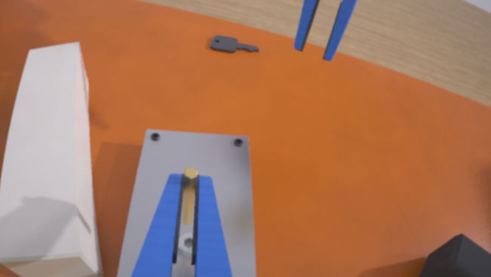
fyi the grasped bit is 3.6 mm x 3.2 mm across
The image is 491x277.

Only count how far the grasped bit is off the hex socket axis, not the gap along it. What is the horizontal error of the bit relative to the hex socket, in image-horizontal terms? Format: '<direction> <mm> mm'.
left 1 mm

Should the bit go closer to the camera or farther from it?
Closer

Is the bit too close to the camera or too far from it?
Too far

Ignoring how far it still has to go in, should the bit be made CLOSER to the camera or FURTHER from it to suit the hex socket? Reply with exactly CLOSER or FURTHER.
CLOSER
